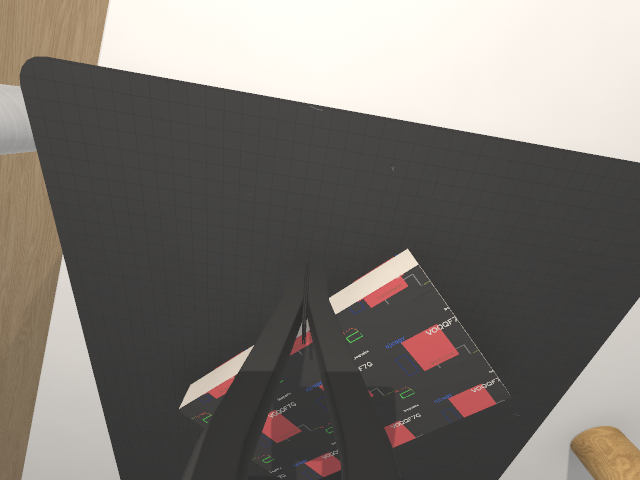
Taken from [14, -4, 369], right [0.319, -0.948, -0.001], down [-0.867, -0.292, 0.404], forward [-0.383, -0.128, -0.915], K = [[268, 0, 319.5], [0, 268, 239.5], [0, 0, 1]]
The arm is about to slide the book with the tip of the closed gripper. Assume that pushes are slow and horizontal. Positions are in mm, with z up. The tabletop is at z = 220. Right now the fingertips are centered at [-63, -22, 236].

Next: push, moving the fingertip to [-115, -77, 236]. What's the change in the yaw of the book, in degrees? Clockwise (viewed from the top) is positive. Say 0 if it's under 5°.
16
